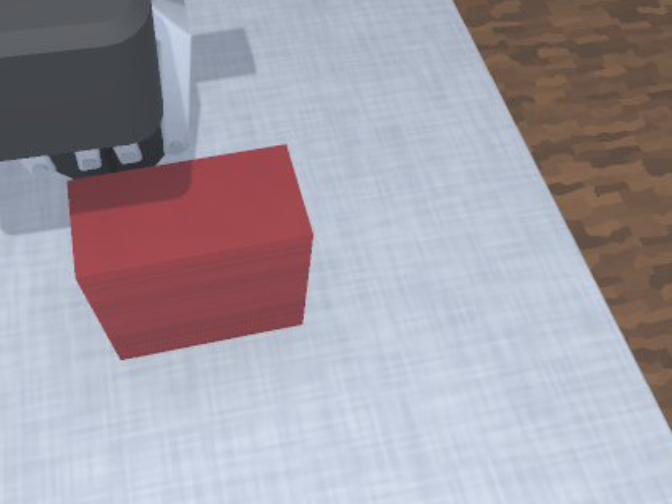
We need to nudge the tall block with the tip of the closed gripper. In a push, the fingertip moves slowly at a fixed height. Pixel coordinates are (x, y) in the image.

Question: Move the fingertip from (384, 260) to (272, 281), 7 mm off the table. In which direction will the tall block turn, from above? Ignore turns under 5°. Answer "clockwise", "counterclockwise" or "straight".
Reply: straight
